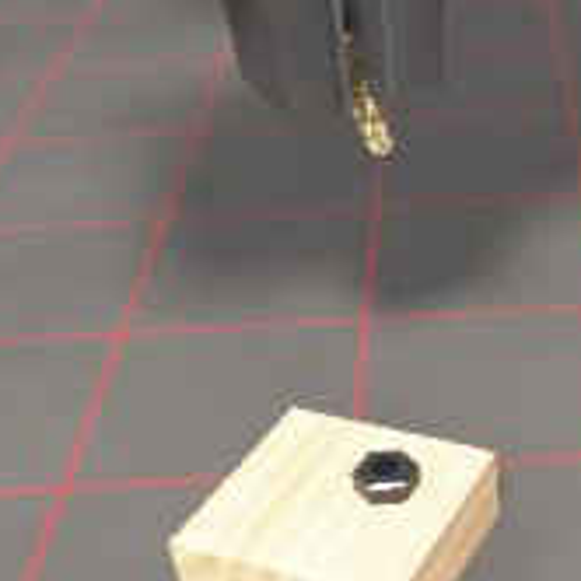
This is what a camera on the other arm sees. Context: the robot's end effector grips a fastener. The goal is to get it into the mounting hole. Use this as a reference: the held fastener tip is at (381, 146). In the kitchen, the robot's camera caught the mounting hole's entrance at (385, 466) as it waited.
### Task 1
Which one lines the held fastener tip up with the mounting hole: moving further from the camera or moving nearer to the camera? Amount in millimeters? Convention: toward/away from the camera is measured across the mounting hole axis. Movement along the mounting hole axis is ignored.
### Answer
nearer, 34.0 mm

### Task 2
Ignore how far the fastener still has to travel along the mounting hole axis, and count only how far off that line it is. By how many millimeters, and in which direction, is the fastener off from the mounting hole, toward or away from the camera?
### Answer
34.0 mm away from the camera

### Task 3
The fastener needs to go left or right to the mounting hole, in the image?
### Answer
Left

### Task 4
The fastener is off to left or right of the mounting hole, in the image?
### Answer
Right

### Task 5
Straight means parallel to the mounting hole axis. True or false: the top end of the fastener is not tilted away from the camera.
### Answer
True

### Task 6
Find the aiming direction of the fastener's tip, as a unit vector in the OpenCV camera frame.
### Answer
[0.29, 0.64, 0.71]

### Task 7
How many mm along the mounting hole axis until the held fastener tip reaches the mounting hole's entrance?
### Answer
39.1 mm

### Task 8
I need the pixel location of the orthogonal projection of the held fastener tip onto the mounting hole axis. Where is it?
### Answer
(357, 250)

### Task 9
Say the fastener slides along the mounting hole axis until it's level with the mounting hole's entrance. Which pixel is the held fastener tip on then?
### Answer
(403, 348)

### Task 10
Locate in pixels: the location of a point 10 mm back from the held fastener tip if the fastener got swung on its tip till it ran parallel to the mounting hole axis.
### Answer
(375, 88)
